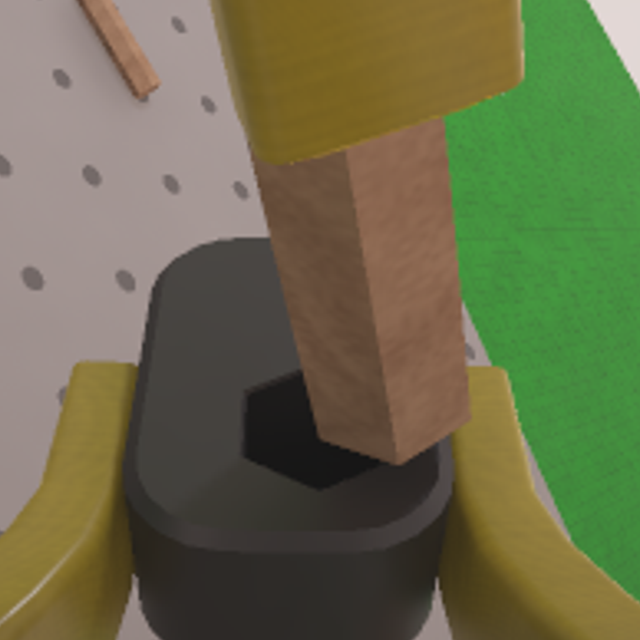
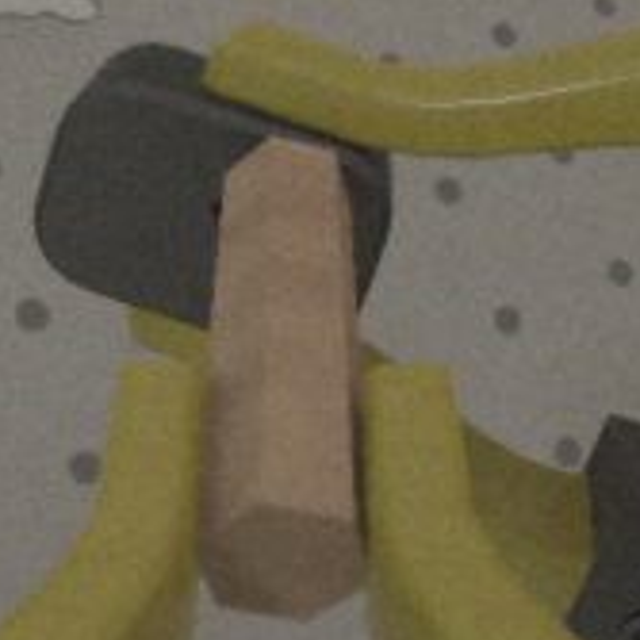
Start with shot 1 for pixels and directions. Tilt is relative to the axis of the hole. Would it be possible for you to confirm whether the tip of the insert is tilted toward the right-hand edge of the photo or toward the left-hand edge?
It is tilted toward the right-hand edge.

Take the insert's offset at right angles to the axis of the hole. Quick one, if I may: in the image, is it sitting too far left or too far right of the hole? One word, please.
right

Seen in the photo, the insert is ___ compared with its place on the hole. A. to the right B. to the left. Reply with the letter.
A

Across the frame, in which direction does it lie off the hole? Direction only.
right

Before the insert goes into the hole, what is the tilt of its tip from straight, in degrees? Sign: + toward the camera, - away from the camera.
-7.7°

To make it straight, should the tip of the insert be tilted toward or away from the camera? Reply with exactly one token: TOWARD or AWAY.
TOWARD
